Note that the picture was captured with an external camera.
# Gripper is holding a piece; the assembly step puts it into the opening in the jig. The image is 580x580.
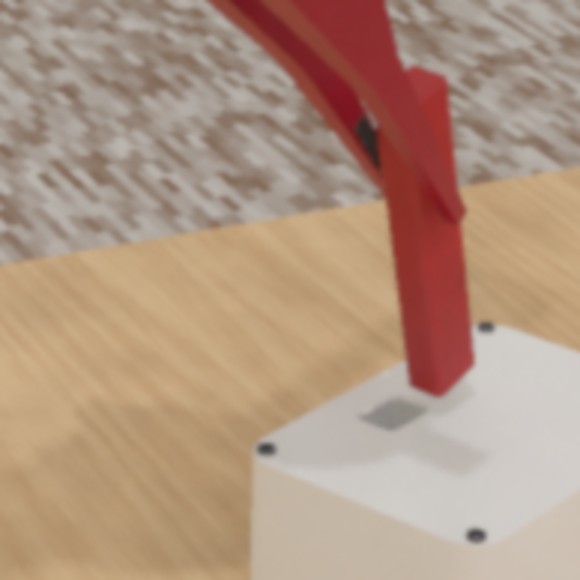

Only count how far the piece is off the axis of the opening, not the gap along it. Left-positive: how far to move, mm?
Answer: 12.3 mm
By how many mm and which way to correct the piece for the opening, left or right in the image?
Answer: 12.3 mm left
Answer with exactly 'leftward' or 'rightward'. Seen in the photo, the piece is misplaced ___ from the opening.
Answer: rightward
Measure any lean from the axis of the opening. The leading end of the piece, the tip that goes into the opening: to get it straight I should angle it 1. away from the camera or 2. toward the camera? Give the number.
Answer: 2
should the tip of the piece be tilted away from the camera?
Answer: no
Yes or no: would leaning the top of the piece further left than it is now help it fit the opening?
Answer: no
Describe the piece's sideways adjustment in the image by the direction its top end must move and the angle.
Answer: Right, 8°
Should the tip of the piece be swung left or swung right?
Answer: It should be swung left.
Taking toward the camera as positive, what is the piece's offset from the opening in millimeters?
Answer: -4.2 mm
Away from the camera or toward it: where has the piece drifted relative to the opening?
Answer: Away from it
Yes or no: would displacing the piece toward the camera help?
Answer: Yes
